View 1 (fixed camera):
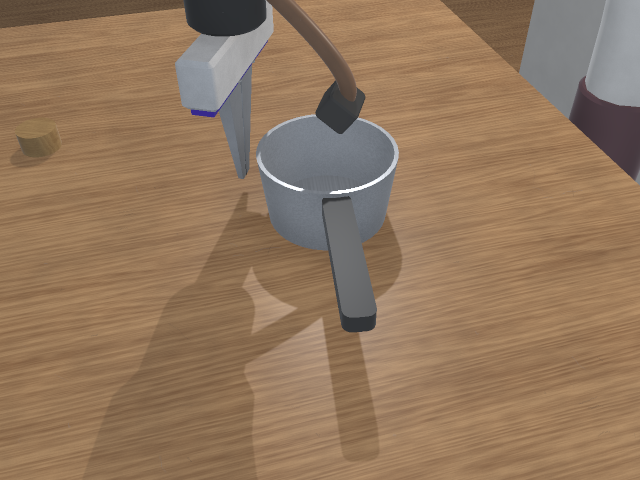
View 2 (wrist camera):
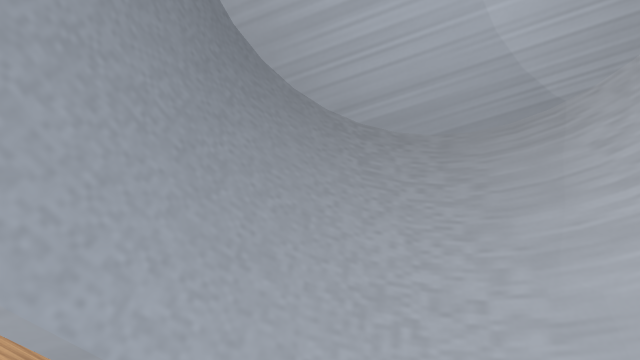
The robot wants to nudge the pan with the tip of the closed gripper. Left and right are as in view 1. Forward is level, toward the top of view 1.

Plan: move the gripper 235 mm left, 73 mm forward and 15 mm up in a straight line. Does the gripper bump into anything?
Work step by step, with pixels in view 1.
Path of the gripper's tip: (244, 174) to (8, 120)
Height above the table: 16 mm to 31 mm
Nothing is in the way.
Answer: No
